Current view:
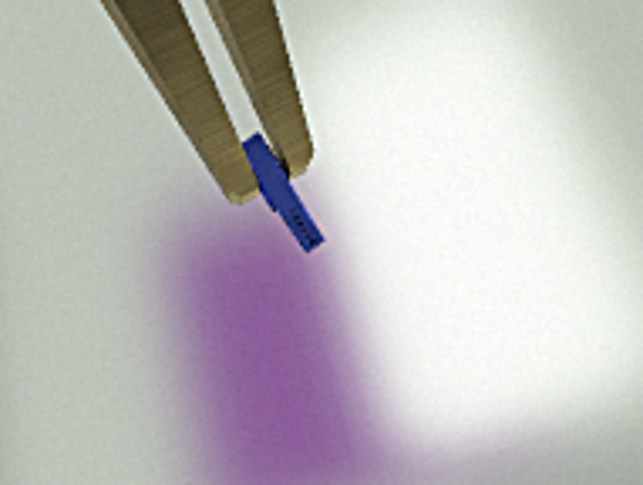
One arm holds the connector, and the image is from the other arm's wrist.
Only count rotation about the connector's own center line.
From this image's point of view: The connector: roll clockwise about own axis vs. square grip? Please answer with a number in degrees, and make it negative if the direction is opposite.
-15

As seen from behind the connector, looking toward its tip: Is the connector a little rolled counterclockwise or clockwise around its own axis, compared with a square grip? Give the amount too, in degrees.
Clockwise, 15°

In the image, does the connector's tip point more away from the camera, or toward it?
Toward

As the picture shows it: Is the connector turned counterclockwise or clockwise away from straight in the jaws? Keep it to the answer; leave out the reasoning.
Counterclockwise

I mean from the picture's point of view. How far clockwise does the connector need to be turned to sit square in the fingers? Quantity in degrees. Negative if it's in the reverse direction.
15
